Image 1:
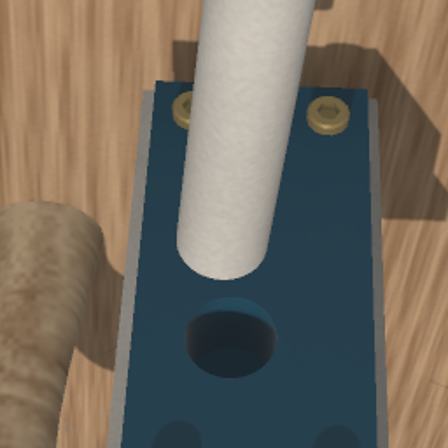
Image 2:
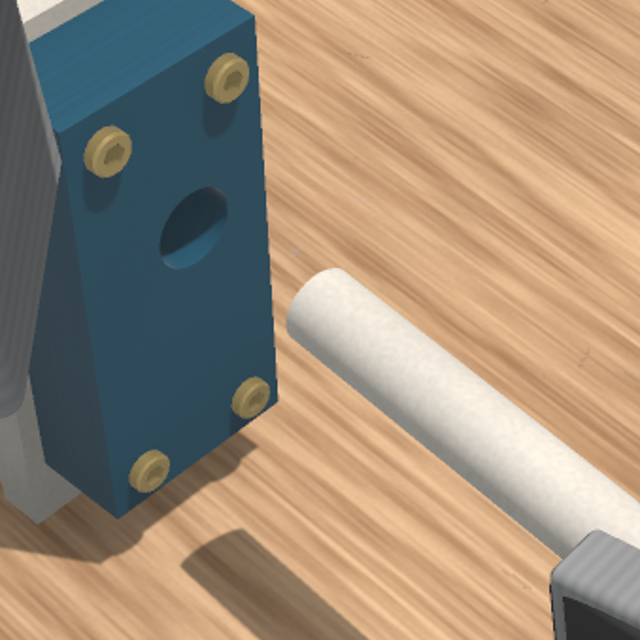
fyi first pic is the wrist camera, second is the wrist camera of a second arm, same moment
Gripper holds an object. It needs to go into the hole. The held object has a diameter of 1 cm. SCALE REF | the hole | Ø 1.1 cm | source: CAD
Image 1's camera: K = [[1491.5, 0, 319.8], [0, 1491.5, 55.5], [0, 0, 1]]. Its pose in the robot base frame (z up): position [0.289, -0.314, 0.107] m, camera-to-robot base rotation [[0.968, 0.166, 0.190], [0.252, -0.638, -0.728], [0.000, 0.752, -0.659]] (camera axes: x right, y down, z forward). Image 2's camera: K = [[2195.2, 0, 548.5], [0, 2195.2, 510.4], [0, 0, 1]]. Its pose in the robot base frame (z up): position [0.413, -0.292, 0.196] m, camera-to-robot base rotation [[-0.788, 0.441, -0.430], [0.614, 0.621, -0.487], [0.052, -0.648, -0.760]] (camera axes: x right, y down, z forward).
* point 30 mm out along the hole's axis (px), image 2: (375, 352)
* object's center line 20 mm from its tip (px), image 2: (435, 398)
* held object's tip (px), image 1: (222, 240)
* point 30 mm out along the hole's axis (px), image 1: (235, 187)
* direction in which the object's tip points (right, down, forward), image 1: [-0.14, 0.66, 0.74]
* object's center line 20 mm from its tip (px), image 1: (239, 127)
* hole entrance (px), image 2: (194, 228)
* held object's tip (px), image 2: (318, 304)
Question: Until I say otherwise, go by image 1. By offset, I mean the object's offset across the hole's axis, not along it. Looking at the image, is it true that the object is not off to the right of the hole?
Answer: Yes
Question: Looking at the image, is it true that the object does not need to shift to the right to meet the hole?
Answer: No
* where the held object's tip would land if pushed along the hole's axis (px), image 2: (202, 225)
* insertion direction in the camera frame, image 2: [-0.75, -0.52, 0.39]
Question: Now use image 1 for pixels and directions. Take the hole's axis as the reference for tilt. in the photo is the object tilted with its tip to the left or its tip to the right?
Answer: left
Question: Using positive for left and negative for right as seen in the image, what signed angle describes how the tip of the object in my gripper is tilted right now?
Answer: 4°
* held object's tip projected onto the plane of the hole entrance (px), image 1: (220, 333)
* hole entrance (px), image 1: (230, 336)
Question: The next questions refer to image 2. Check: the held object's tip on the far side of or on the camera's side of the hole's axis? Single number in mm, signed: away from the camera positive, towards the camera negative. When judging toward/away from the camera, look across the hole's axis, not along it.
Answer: 1.0
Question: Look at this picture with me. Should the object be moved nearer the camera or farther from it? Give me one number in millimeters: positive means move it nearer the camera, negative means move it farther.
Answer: +1.0 mm
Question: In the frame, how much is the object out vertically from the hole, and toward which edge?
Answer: 0.8 mm, toward the top edge
